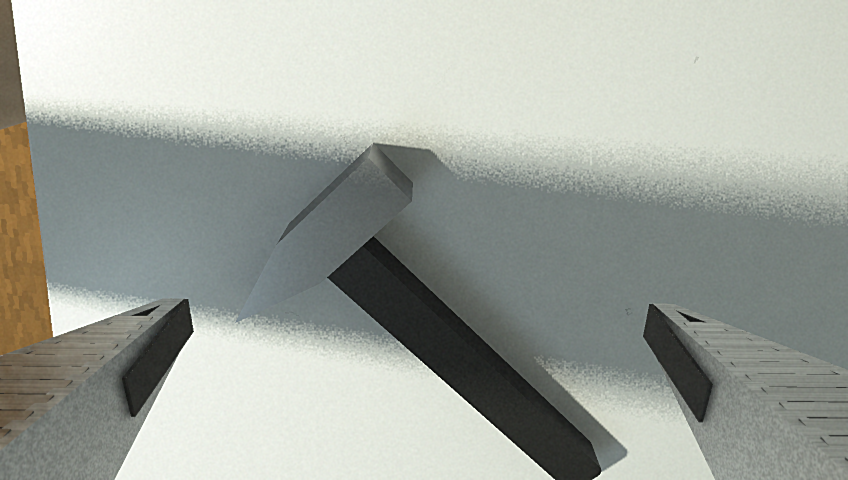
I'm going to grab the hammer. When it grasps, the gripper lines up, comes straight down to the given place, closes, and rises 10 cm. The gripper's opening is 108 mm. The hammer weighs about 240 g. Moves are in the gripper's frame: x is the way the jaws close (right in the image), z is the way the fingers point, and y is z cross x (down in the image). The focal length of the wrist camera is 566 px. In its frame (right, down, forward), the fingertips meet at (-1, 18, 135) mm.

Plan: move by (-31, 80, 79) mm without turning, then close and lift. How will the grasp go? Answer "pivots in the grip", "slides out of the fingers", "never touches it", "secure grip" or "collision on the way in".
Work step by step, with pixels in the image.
Open fingertips: (217, 381) and (473, 383)
Their height above the table: 5 mm
Way in: a finger hits the hammer at (477, 389).
Answer: collision on the way in
